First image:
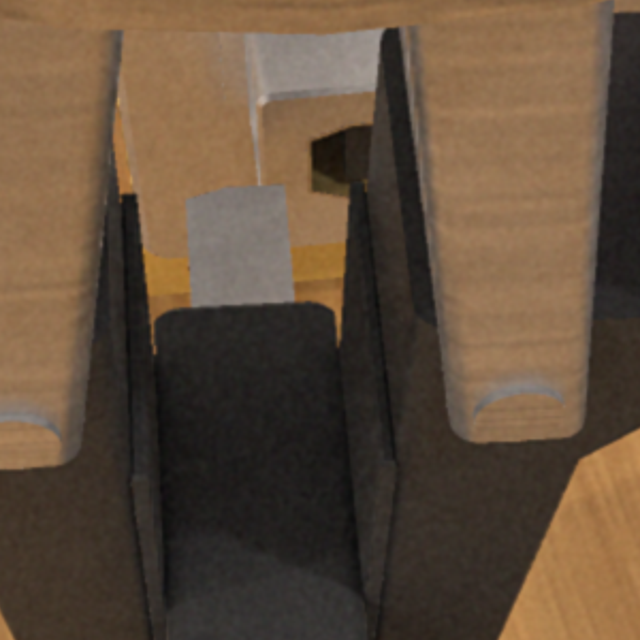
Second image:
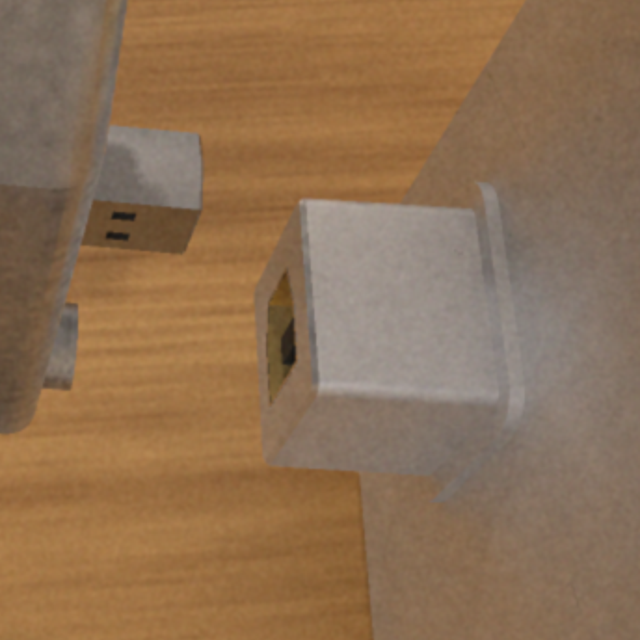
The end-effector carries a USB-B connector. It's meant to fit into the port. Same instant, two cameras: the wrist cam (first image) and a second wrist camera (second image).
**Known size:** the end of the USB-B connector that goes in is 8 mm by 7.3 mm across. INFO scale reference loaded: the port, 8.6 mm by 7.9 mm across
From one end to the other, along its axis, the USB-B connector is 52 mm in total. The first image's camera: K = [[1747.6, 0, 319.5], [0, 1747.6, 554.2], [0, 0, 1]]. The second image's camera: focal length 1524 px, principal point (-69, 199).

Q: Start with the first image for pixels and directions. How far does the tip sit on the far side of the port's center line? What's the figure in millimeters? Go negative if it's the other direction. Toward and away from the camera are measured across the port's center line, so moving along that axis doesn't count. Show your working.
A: The first image: tip at (235, 218), port at (360, 161)
The second image: tip at (194, 191), port at (280, 334)
Let g be the gap along the axis, d the offset away from the first image's camera, and s the offset to the right in the first image
s ≈ -10.2 mm
In the first image it looks 2.6 mm out along the axis: 0.78 g + 0.63 d + 0.03 s = 2.6
In the second image it looks 7.1 mm out along the axis: 0.97 g + 0.2 d - 0.11 s = 7.1
Solving: g = 7.0 mm, d = -4.1 mm
Answer: -4.1
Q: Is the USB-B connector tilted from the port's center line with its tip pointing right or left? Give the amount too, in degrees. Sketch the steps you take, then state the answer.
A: Tip at (235, 218)
30 mm back along its center line: (260, 575)
If it were straight, that would be at (276, 573)
The difference has a component of 15.3 px left
At about 14.8 px/mm, that's 15.3 / 14.8 = 1.0 mm
Its rear end leans asin(1.0 / 30) = 2° that way, so its tip points right
Answer: right, 2 degrees
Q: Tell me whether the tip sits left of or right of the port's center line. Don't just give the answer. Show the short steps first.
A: Tip at (235, 218), port at (360, 161)
Gap along the axis ≈ 6.9 mm
Pushed straight in, it lands at (227, 147)
Its miss has a component of 130.3 px left
Scale that way ≈ 12.82 px/mm
Offset = 130.3 / 12.82 = 10.2 mm
Answer: left
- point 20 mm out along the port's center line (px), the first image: (394, 373)
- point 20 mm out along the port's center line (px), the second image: (21, 318)
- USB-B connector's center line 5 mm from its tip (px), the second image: (131, 185)
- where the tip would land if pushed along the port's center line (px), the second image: (282, 196)
